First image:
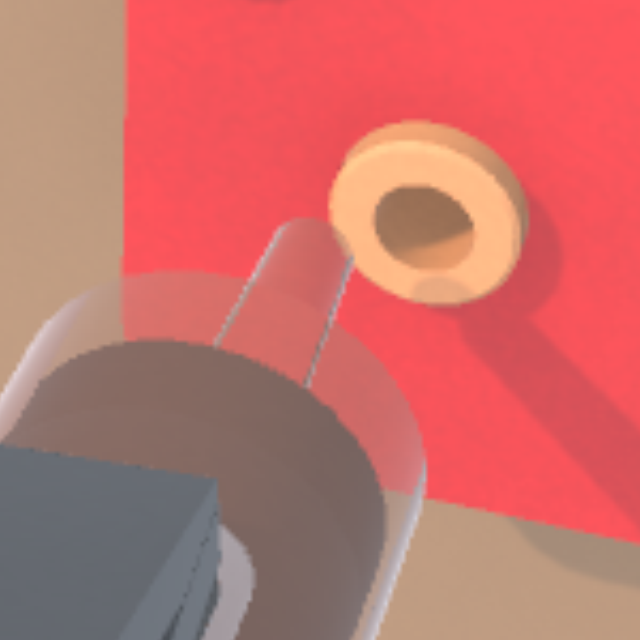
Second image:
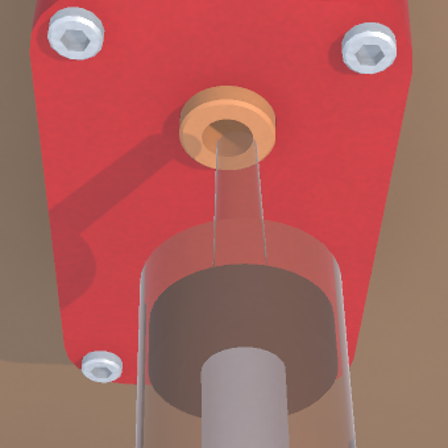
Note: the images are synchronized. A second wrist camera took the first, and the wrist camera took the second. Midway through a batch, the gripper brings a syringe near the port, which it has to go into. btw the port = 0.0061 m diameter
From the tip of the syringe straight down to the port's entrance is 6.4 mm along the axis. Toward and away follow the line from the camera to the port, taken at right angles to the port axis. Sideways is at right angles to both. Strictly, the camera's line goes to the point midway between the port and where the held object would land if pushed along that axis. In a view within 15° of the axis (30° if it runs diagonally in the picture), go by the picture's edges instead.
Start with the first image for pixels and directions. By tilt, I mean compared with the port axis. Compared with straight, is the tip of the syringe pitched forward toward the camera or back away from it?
The tip is pitched back away from the camera.

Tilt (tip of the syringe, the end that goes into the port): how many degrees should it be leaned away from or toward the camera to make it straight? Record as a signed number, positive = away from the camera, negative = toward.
-2°

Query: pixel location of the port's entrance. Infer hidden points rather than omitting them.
(424, 228)

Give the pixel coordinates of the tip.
(313, 252)

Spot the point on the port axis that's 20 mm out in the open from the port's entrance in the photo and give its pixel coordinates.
(347, 420)

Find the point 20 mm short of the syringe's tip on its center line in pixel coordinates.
(224, 444)

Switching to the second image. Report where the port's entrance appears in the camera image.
(227, 138)

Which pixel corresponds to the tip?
(236, 146)

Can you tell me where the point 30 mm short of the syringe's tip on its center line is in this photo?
(243, 364)

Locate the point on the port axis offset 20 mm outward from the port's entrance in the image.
(223, 268)

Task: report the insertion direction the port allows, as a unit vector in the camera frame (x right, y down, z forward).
[0.01, -0.82, 0.57]

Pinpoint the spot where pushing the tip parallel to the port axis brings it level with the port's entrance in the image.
(237, 106)

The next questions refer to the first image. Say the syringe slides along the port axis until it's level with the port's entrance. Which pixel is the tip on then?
(339, 194)
